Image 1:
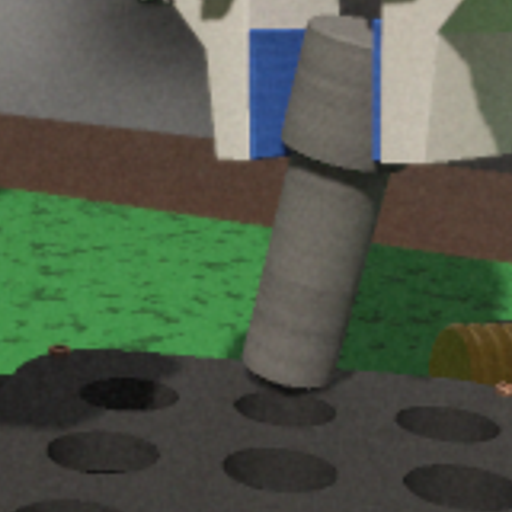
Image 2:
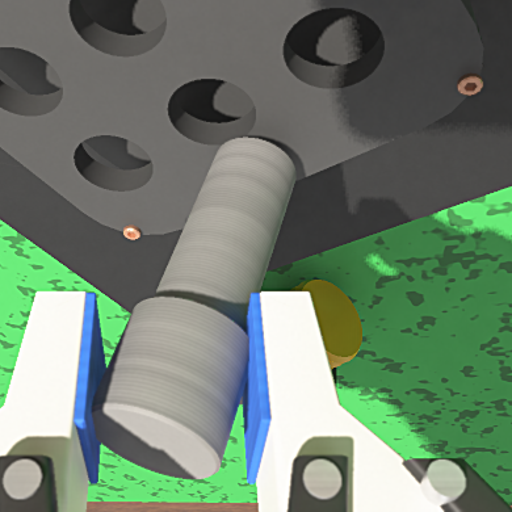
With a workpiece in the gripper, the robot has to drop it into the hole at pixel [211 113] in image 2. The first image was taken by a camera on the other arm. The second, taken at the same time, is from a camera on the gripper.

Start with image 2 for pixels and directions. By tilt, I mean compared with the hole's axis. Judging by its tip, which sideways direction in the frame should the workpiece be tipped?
Left

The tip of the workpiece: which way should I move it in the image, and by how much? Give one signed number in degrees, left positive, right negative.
12°

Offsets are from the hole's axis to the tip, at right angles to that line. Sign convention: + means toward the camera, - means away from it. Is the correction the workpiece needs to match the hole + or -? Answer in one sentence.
The correction is +.

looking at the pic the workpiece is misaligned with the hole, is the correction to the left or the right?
to the left

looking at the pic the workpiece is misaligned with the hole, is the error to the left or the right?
to the right

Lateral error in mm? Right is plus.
10 mm
